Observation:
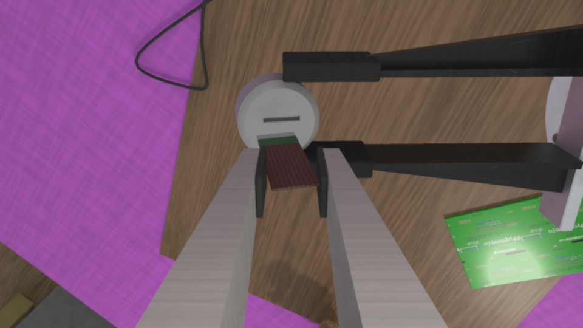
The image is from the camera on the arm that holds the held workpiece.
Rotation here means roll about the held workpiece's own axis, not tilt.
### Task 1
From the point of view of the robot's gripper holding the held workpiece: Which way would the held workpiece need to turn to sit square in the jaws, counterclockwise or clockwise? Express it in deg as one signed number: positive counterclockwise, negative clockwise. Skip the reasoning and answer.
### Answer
-3
